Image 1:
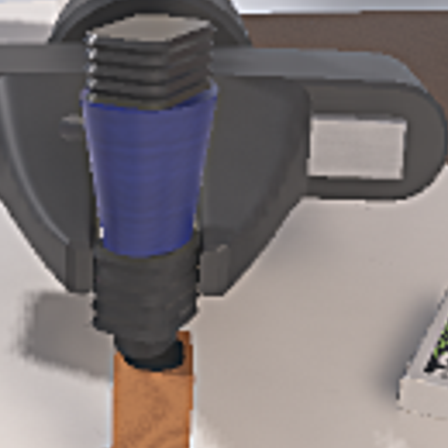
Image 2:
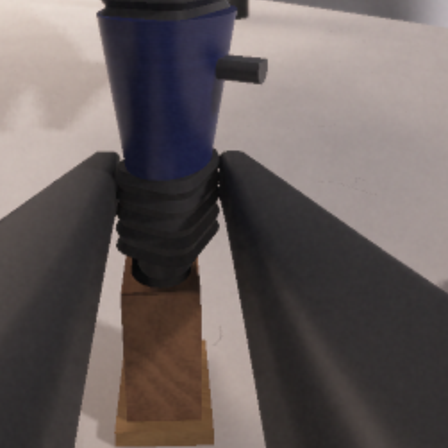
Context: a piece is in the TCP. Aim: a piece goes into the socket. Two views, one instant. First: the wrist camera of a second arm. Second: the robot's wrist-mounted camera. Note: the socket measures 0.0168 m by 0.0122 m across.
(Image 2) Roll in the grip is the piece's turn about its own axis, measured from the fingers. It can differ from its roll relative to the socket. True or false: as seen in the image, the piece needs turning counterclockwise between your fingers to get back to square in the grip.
True

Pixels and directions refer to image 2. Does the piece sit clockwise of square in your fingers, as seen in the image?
Yes

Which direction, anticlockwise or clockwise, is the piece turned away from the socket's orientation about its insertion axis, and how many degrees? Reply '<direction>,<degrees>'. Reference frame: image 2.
clockwise,27.3

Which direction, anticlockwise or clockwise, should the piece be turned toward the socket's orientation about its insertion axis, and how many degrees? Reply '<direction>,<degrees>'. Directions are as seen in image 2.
anticlockwise,27.3

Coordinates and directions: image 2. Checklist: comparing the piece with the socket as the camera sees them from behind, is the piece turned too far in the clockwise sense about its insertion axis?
Yes

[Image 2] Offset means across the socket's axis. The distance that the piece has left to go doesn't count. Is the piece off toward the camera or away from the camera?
toward the camera

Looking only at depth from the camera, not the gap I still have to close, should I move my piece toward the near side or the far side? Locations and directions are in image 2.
Toward the far side.

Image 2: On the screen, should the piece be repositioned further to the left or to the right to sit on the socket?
It should be repositioned further to the left.
